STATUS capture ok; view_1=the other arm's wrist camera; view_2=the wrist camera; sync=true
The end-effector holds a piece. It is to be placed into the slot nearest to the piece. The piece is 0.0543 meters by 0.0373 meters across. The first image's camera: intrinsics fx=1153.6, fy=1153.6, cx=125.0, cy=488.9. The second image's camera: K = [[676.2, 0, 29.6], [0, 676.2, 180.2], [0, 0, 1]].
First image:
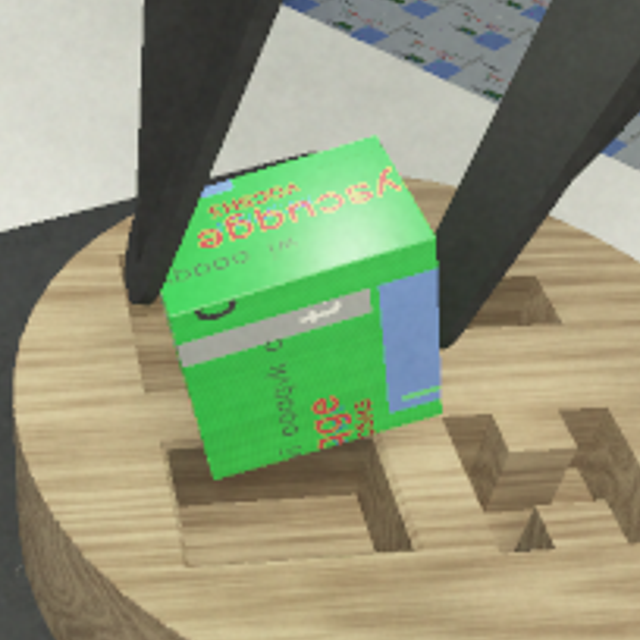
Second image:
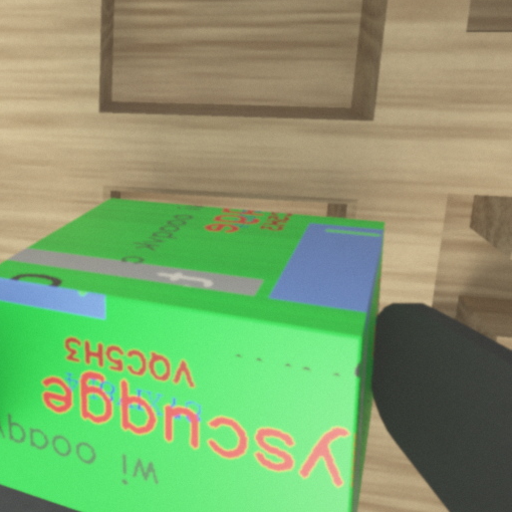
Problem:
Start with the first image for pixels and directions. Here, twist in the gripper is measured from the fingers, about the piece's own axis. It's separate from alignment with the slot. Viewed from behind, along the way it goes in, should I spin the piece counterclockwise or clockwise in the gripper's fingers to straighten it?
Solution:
clockwise
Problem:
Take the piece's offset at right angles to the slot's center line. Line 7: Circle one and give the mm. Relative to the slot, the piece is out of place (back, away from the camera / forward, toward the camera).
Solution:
Back, away from the camera, 6.8 mm
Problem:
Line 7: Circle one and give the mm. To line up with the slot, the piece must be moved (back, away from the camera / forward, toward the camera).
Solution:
Forward, toward the camera, 6.8 mm
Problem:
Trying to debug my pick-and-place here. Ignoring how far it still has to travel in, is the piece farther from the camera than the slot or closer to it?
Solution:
Farther
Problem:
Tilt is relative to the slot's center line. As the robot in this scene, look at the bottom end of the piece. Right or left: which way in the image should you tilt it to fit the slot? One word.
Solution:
left
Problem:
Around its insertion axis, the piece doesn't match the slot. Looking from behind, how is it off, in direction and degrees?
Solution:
Counter-clockwise by 3°
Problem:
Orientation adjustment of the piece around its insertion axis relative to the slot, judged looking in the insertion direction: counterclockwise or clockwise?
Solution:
clockwise
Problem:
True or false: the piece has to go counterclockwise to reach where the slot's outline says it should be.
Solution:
False.
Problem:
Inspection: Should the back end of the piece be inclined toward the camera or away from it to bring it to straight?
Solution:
The back end should be inclined 7° away from the camera.
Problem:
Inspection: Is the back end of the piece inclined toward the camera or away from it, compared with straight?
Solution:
The back end is inclined 7° toward the camera.
